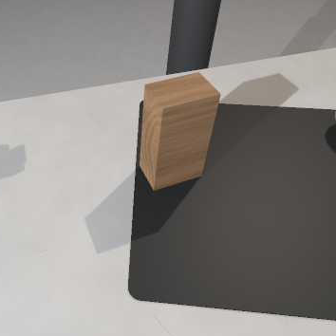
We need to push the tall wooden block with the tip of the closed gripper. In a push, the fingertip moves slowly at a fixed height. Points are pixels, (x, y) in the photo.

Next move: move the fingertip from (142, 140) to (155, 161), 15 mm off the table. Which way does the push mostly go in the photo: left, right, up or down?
down

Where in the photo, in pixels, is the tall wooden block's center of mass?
(175, 133)

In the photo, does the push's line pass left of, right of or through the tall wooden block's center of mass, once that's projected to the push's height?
Left of it

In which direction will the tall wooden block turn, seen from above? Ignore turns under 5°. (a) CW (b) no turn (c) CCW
c
